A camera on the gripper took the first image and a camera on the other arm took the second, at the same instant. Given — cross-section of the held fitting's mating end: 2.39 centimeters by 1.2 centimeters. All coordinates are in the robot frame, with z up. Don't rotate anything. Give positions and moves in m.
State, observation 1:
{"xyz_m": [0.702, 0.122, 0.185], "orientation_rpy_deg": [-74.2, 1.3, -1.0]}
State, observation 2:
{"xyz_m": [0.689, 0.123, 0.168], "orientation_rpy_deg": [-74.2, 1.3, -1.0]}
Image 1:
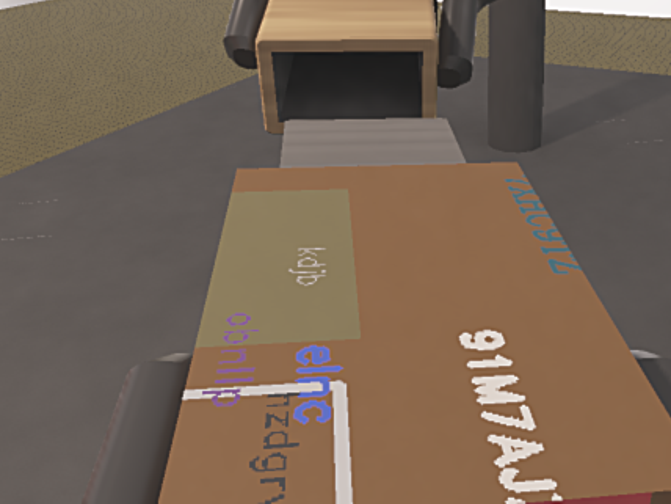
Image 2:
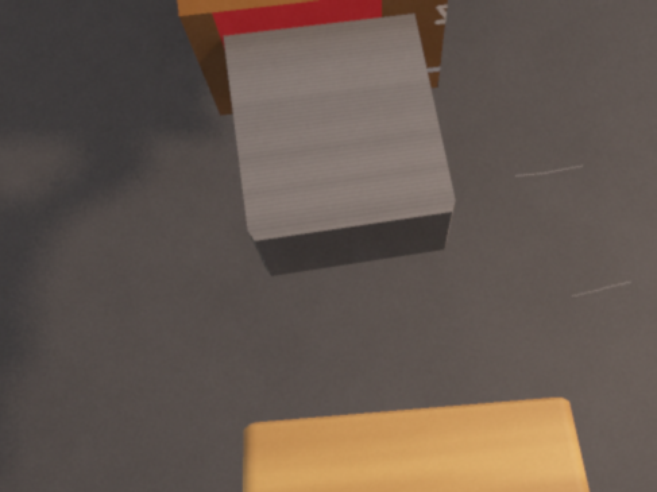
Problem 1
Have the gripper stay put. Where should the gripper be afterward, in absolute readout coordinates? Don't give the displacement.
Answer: [0.689, 0.123, 0.168]

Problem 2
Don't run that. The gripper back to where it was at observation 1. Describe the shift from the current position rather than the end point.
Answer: [0.013, -0.001, 0.017]
